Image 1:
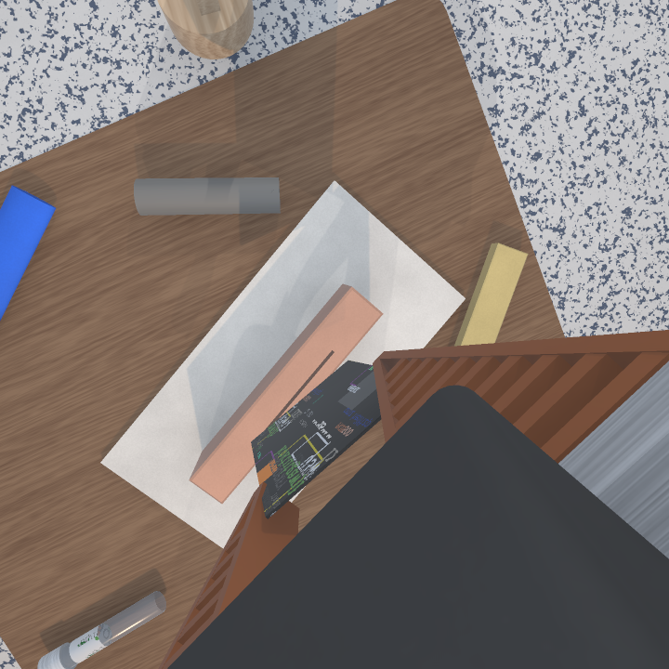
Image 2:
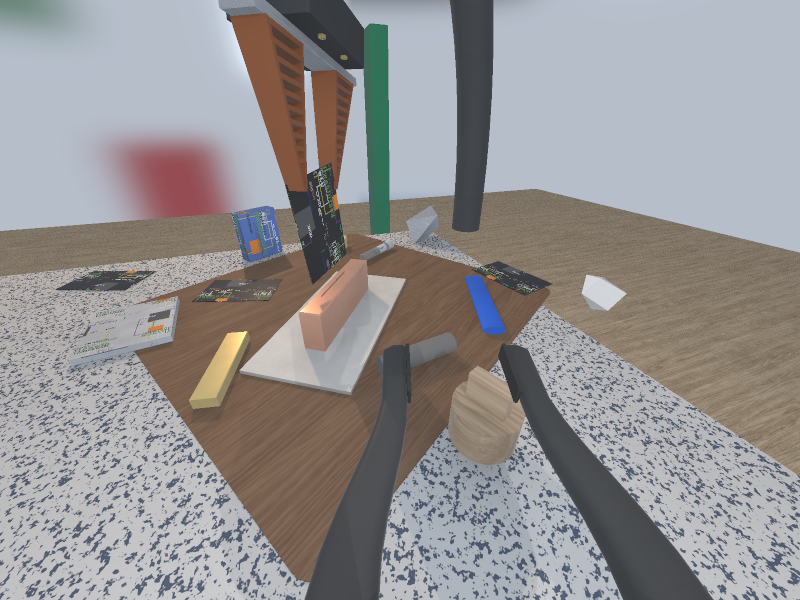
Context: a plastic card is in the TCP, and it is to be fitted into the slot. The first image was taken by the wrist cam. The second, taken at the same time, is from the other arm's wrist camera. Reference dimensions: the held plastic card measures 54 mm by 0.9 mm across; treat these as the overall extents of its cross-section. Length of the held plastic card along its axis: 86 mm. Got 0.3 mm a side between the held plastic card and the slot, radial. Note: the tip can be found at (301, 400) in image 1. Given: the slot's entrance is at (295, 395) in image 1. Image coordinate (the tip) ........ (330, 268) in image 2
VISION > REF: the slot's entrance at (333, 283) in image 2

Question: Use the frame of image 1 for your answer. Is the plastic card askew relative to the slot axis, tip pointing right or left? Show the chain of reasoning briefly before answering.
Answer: Tip at (301, 400)
50 mm back along its center line: (323, 421)
If it were straight, that would be at (306, 442)
The difference has a component of 17.2 px right
At about 3.05 px/mm, that's 17.2 / 3.05 = 5.6 mm
Its rear end leans asin(5.6 / 50) = 6° that way, so its tip points left
Final answer: Left
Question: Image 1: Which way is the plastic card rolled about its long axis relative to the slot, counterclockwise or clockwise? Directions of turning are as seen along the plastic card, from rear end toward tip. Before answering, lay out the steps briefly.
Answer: Across its tip, its midline runs from (254, 440) to (346, 362)
Matched to the slot, that would run from (263, 449) to (337, 354)
So it's rolled about 12° clockwise
Final answer: Clockwise
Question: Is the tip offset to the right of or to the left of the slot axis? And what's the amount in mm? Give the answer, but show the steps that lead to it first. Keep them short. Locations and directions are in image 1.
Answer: Tip at (301, 400), slot at (295, 395)
Gap along the axis ≈ 17.0 mm
Pushed straight in, it lands at (299, 390)
Its miss has a component of 4.5 px right
Scale that way ≈ 2.16 px/mm
Offset = 4.5 / 2.16 = 2.1 mm
Final answer: 2.1 mm right
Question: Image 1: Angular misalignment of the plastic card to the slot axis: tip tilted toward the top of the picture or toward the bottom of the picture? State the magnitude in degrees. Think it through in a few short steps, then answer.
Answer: Tip at (301, 400)
50 mm back along its center line: (323, 421)
If it were straight, that would be at (306, 442)
The difference has a component of 20.1 px toward the top of the picture
At about 2.94 px/mm, that's 20.1 / 2.94 = 6.8 mm
Its rear end leans asin(6.8 / 50) = 8° that way, so its tip points toward the bottom of the picture
Final answer: 8 degrees down
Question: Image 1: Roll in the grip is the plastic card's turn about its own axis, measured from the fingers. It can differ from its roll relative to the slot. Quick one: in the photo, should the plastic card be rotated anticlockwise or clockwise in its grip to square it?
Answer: It should be rotated anticlockwise in its grip.
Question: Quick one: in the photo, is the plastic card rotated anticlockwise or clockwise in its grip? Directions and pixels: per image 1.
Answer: It's rotated clockwise in its grip.
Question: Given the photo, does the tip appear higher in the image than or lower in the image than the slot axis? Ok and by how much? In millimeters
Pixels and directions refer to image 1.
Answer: 2.4 mm higher
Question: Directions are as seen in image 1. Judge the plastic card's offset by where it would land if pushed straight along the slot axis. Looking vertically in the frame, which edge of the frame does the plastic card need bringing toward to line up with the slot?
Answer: The bottom edge
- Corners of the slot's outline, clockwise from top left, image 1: (330, 351), (333, 353), (260, 439), (257, 438)
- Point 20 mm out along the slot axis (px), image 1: (296, 408)
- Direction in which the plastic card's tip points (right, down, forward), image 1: [-0.21, 0.00, 0.98]
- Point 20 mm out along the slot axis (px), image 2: (331, 264)
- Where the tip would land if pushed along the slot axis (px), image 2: (332, 284)
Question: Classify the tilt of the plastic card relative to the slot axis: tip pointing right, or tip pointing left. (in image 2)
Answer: Right
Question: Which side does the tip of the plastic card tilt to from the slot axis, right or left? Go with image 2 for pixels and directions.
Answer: Right
